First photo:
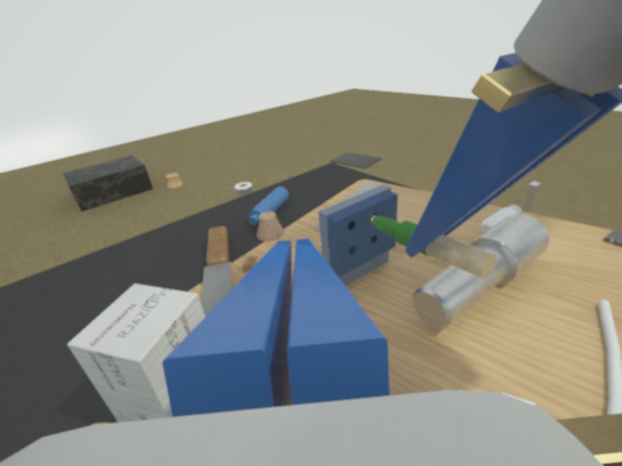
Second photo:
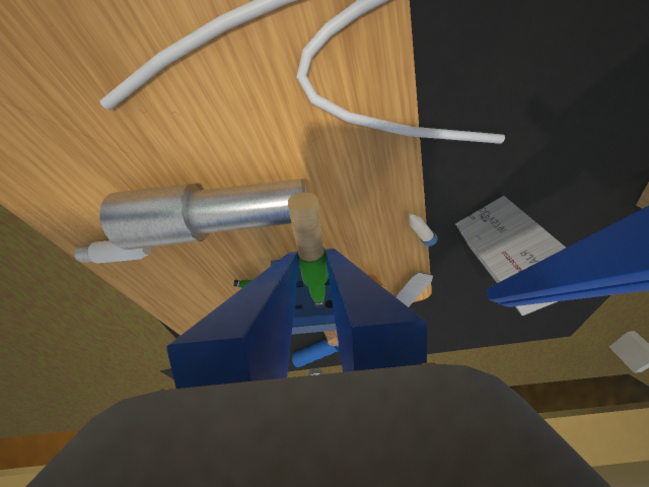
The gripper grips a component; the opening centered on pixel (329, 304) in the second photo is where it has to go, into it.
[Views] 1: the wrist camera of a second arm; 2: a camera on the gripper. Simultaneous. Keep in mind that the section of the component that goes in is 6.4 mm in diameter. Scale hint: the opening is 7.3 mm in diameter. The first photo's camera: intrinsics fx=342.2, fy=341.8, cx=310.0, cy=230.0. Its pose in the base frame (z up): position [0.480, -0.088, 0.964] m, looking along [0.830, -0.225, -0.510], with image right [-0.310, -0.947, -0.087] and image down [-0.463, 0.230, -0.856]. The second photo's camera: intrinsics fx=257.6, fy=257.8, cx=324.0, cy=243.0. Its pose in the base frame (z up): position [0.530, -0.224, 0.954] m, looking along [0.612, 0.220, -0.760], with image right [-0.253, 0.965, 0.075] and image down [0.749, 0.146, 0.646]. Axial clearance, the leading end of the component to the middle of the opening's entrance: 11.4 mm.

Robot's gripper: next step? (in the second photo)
Tilt the component's rear end 2° right and 3° to the far side, pivoting on its tip. Move the component 7.3 mm right and 7.4 mm to the far side. Then slide it straight in.
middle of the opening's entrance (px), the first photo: (351, 225)
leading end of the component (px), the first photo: (370, 218)
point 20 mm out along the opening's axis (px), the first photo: (371, 236)
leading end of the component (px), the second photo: (319, 303)
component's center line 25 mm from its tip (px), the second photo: (315, 280)
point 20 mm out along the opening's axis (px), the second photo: (328, 286)
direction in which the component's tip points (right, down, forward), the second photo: [0.08, 0.72, 0.68]
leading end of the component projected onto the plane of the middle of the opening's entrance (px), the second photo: (320, 313)
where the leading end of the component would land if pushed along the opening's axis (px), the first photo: (359, 213)
